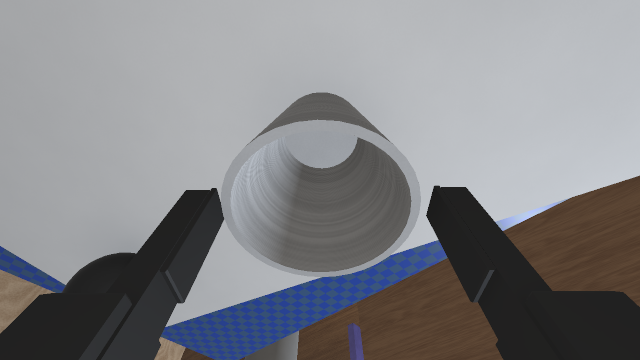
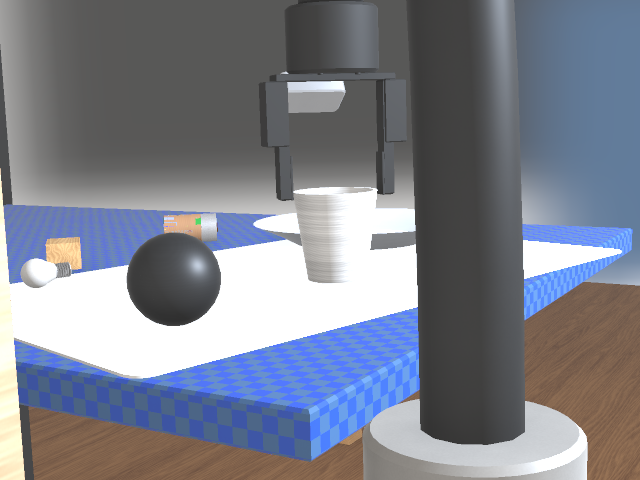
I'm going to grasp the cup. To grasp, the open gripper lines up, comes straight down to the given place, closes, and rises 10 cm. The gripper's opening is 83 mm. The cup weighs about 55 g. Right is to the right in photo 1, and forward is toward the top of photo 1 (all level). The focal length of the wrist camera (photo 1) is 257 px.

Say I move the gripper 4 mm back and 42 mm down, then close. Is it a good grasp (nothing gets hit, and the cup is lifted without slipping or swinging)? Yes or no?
Yes

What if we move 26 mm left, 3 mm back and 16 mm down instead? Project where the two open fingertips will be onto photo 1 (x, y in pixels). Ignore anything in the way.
(177, 186) and (357, 184)

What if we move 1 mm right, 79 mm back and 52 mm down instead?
(268, 244) and (381, 243)

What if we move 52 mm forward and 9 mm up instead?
(169, 68) and (487, 62)
